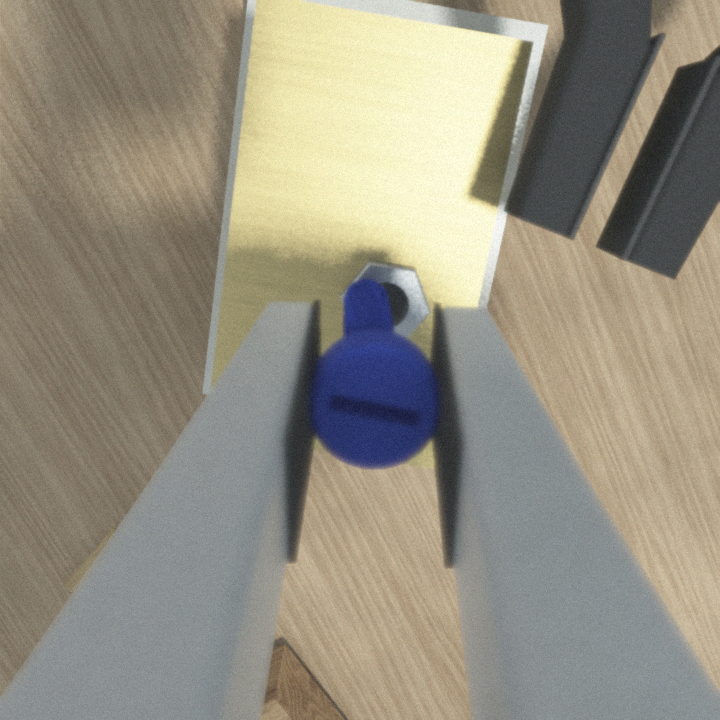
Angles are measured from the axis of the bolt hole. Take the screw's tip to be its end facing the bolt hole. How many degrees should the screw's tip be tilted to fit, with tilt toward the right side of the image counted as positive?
2°
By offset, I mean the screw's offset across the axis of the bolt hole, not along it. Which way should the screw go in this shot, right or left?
It should go right.
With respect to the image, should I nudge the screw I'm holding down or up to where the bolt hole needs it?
down
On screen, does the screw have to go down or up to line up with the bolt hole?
Down
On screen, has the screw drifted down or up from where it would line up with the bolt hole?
Up
